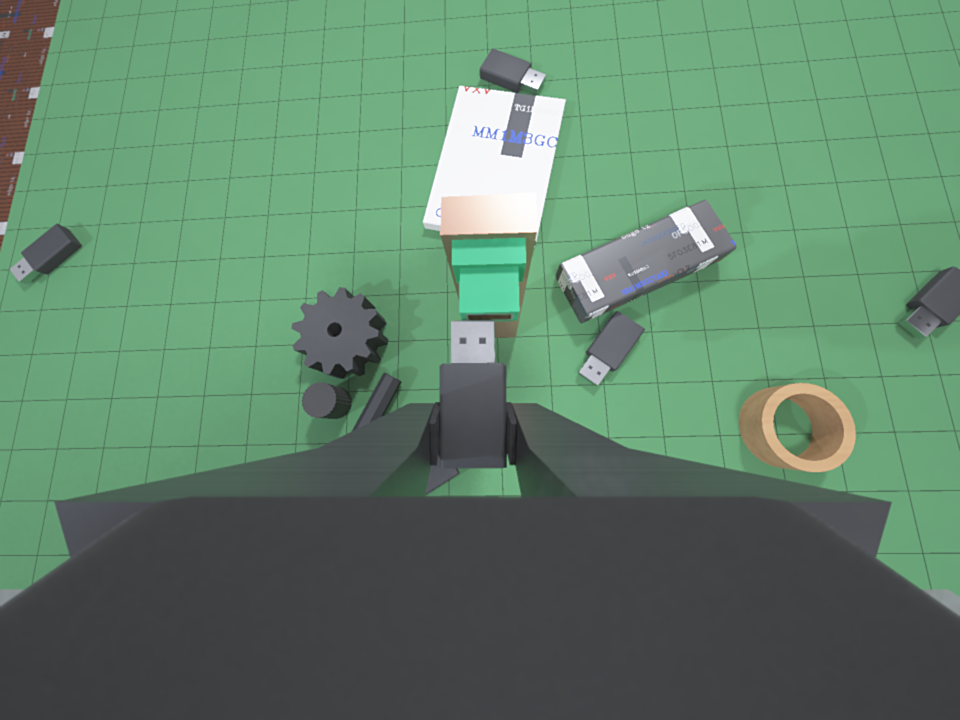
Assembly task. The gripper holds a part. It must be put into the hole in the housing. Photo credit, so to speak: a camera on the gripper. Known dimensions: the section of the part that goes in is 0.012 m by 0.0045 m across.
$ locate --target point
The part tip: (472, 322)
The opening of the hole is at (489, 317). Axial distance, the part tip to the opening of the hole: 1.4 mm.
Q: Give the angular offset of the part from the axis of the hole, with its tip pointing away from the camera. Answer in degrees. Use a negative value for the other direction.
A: -6
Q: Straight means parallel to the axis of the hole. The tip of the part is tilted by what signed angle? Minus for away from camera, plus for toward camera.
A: +6°
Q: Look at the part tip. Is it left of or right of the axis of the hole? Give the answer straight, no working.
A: left
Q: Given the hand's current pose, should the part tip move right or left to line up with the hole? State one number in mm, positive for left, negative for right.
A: -4.8
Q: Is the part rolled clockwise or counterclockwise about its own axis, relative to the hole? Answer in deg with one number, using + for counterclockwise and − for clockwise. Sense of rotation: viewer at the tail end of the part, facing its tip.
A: -4
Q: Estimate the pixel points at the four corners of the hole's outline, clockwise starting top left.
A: (467, 314), (511, 314), (511, 319), (468, 319)
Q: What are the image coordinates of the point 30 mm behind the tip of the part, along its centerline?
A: (473, 429)
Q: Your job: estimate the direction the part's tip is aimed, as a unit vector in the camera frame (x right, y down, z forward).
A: [0.00, -1.00, 0.09]
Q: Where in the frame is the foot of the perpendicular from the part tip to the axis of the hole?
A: (489, 321)
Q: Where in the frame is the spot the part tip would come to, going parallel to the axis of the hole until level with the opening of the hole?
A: (472, 317)
